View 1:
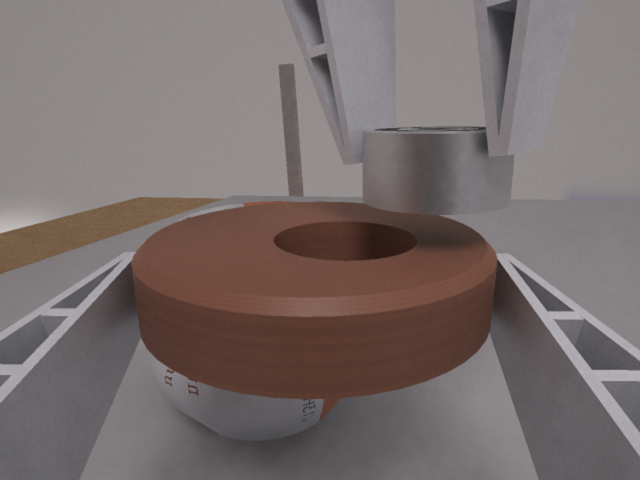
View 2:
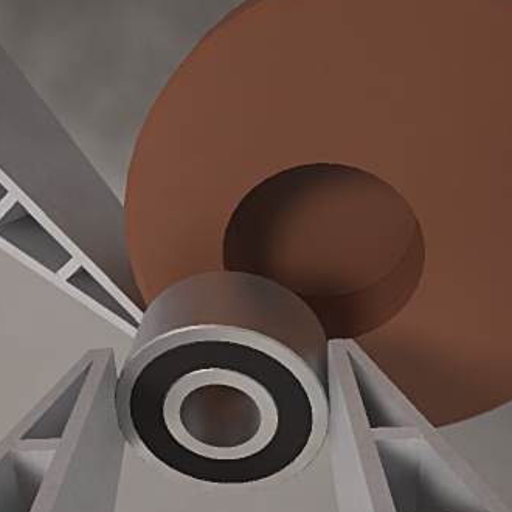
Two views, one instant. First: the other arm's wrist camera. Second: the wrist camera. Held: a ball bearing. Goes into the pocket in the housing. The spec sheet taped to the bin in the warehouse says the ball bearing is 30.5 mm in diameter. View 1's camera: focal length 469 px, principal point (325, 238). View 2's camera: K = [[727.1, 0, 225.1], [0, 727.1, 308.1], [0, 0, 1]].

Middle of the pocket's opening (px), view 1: (345, 238)
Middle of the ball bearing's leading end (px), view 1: (433, 199)
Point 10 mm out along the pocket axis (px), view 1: (345, 193)
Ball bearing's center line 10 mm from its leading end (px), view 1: (435, 152)
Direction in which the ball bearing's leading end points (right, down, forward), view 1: [0.02, 0.97, 0.26]
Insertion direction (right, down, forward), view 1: [0.00, 0.96, 0.27]
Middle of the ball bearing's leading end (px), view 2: (231, 355)
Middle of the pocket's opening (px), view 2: (321, 258)
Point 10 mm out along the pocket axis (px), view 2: (320, 291)
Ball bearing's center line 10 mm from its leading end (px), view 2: (224, 395)
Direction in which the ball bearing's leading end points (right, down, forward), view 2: [0.11, -0.52, 0.84]
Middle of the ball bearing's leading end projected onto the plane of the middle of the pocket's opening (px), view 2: (237, 326)
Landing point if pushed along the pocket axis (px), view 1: (431, 237)
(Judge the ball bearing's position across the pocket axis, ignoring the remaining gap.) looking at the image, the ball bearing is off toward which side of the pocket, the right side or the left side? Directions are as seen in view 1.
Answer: the right side
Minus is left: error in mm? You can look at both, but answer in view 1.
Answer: 18.8 mm
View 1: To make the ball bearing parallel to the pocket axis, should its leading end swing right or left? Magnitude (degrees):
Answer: 1 degree left
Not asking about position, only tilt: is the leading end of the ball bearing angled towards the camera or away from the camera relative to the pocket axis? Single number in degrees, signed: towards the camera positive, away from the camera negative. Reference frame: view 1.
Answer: 1
